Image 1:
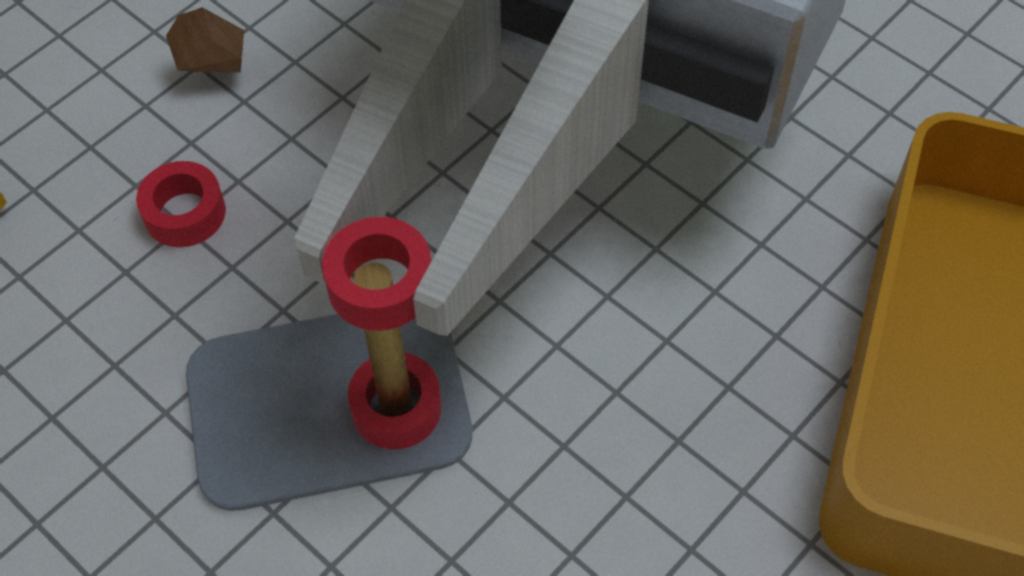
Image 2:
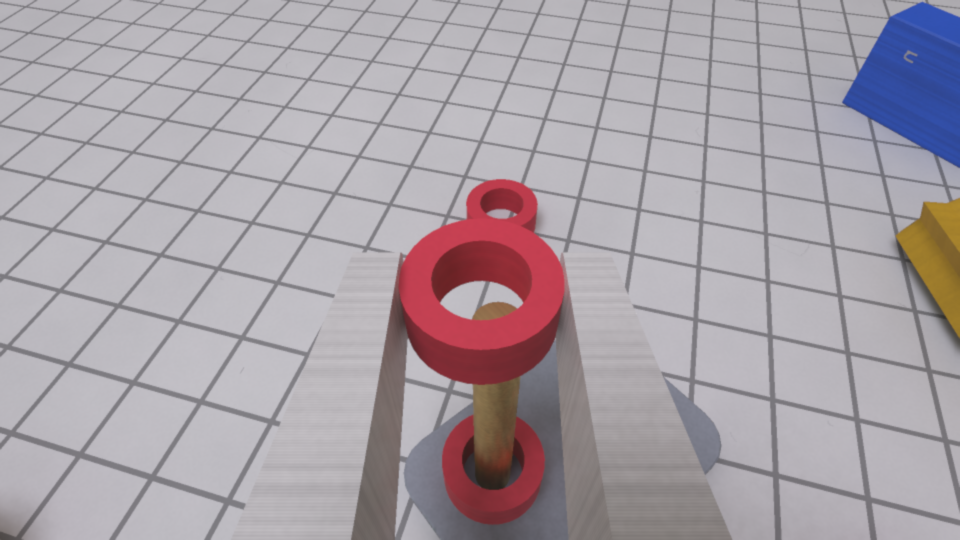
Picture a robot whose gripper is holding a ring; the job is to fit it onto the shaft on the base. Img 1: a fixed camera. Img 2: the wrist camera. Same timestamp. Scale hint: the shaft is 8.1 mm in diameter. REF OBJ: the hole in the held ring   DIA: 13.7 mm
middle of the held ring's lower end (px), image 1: (380, 285)
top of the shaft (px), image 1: (373, 278)
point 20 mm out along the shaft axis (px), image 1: (363, 225)
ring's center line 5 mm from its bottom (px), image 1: (378, 273)
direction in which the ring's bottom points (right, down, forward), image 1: [0.01, 0.53, 0.85]
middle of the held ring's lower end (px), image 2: (481, 317)
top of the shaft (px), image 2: (498, 323)
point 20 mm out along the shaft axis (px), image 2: (501, 230)
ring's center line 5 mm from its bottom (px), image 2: (481, 297)
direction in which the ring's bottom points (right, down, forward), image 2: [0.00, 0.63, 0.78]
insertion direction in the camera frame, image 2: [0.00, 0.63, 0.78]
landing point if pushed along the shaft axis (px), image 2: (481, 318)
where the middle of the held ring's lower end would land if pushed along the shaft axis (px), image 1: (380, 286)
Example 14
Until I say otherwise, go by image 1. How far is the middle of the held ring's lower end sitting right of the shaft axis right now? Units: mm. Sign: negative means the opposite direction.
1.3
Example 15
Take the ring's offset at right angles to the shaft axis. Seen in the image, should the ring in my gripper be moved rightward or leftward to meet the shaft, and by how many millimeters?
Leftward, 1.3 mm
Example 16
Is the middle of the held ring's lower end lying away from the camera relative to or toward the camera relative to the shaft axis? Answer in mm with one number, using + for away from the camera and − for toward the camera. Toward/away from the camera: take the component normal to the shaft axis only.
-2.3
